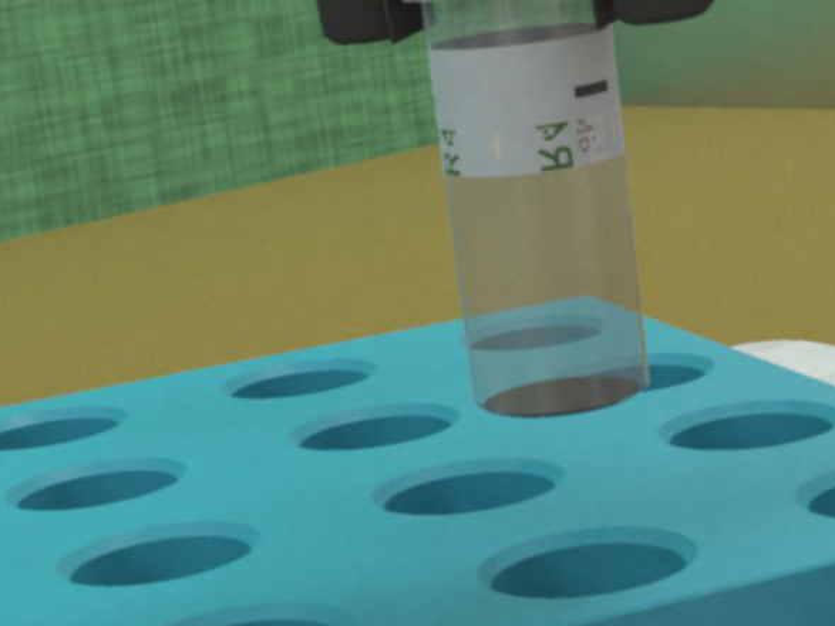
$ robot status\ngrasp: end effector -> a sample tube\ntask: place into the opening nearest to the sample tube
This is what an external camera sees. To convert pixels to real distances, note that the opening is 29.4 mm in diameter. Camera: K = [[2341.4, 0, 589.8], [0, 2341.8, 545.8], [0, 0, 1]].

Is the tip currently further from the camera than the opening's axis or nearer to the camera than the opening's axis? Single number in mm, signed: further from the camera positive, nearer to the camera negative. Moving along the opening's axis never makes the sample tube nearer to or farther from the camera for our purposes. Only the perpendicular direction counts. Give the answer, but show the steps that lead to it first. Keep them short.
Tip at [562, 396], opening at [587, 561]
Gap along the axis ≈ 25.8 mm
Pushed straight in, it lands at [582, 564]
Its miss has a component of 3.2 px nearer to the camera
Scale that way ≈ 2.03 px/mm
Offset = 3.2 / 2.03 = 1.6 mm
Answer: -1.6
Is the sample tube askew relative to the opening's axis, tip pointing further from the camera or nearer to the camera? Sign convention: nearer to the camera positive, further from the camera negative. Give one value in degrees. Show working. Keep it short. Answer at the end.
If it were straight, the sample tube would be seen about 77° from end-on
It's seen about 76° from end-on
Its back end leans 77 - 76 = 1° nearer to the camera, so its tip points further from the camera
Answer: -1
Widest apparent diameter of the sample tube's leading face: 159 px
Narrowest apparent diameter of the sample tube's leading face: 38 px
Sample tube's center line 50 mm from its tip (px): [520, 48]
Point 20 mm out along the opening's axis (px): [572, 431]
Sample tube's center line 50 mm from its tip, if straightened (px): [520, 48]
